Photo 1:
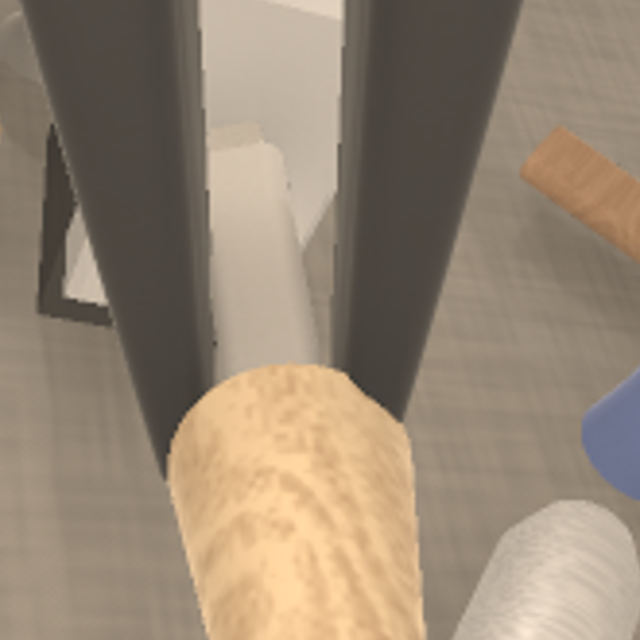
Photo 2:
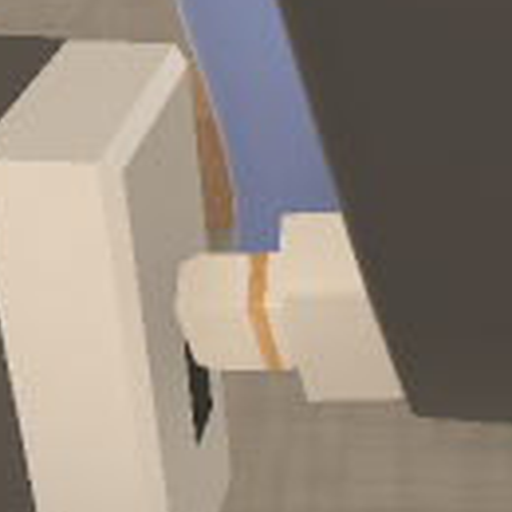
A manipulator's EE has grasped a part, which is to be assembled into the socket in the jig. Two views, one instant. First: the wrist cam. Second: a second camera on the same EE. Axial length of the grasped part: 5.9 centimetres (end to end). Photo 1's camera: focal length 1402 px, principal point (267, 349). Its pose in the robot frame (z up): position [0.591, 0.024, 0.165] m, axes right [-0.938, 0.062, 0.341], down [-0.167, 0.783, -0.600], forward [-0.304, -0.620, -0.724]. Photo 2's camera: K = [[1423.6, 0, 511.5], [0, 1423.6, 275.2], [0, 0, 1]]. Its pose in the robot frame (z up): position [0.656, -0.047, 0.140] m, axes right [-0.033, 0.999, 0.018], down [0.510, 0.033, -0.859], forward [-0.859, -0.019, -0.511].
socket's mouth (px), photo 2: (198, 373)

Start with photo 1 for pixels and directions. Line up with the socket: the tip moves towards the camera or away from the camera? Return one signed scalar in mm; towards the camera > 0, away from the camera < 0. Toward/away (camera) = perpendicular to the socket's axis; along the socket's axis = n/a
-8.9

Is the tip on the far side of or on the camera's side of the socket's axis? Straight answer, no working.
camera's side

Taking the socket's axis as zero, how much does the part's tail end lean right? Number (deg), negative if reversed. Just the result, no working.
4.0

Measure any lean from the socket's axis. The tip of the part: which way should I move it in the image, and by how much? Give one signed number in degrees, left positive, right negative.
-4.0°
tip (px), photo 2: (188, 315)
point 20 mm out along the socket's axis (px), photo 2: (420, 382)
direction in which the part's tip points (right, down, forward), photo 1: [-0.12, -0.77, 0.63]

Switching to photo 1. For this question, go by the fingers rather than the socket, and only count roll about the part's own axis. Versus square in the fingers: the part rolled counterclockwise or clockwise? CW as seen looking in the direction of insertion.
counterclockwise
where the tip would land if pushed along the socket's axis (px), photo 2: (180, 314)
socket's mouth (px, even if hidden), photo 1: (242, 217)
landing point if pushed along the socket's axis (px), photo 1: (239, 155)
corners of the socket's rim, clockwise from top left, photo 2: (200, 297), (212, 407), (196, 450), (183, 336)

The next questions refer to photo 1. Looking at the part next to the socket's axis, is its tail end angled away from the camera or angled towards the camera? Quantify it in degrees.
0.7° towards
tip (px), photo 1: (239, 159)
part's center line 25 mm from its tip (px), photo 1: (271, 354)
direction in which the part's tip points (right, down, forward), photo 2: [-1.00, 0.03, -0.01]

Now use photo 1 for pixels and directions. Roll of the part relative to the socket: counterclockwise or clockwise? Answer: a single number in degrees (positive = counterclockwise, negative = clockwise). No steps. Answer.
27.4

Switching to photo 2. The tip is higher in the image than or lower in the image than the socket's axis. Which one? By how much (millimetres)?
5.1 mm higher
